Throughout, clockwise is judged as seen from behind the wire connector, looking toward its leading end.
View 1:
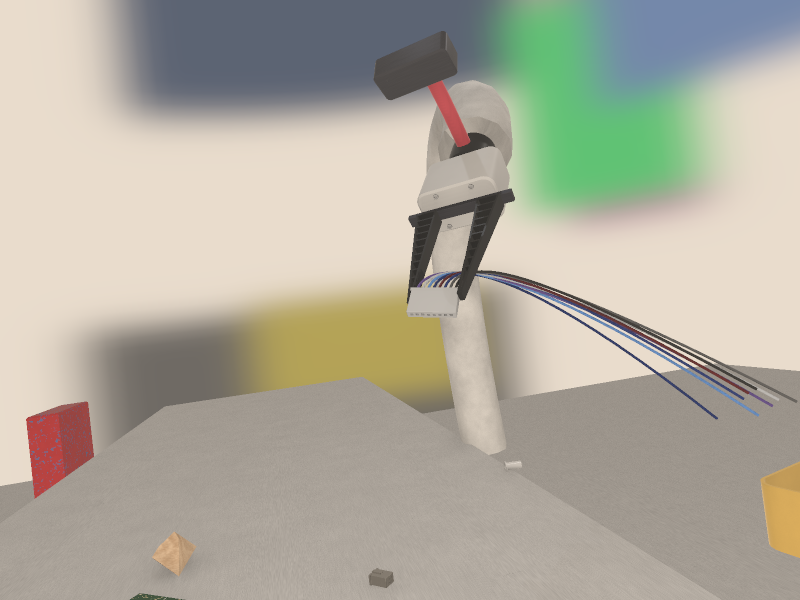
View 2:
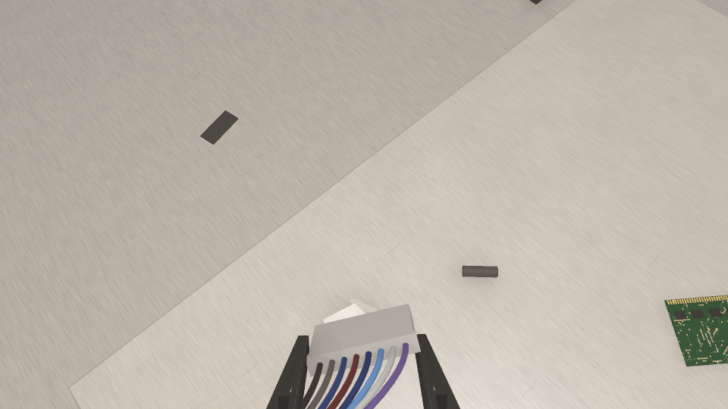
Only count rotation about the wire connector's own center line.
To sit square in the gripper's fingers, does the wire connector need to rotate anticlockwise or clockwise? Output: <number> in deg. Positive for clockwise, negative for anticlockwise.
14
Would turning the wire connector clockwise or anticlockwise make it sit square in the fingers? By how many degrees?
14° clockwise
